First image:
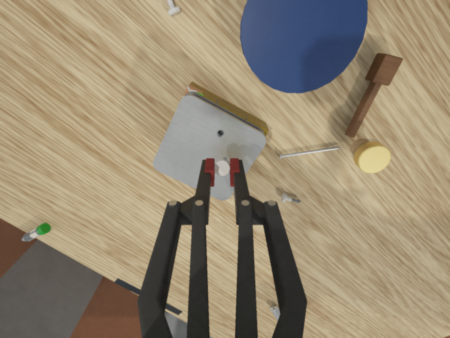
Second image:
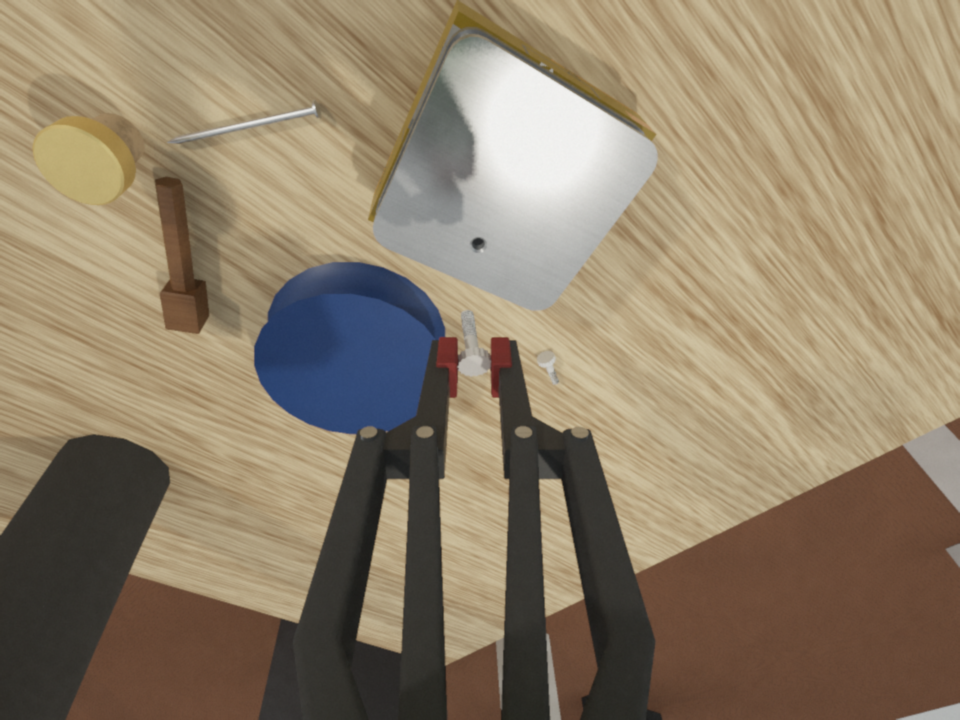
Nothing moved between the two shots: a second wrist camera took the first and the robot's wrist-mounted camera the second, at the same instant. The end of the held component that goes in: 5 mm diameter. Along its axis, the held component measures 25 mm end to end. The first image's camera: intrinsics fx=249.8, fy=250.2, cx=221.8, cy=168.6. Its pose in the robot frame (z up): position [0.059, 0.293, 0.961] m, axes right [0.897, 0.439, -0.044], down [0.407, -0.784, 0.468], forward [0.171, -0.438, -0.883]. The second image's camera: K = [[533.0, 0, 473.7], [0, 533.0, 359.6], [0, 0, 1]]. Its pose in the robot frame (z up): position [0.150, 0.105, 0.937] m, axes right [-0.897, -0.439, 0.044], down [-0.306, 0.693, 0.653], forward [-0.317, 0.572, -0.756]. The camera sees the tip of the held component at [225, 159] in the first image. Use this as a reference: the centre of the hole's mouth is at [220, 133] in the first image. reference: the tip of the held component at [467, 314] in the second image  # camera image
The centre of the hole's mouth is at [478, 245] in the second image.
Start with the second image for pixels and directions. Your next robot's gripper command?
Swing the held component's tail end 3° left and 11° towards the camera, pivoting on its leading end. Move the held component 7.0 mm right and 2.5 mm away from the camera. Then guide it straight in.
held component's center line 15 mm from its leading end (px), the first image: [223, 164]
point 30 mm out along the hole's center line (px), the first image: [218, 144]
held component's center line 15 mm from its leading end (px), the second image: [471, 344]
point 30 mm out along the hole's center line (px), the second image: [481, 280]
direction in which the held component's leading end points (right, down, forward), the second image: [-0.12, -0.78, 0.62]
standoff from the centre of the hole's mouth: 56.8 mm
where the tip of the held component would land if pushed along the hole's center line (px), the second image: [462, 241]
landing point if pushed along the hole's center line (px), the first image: [227, 135]
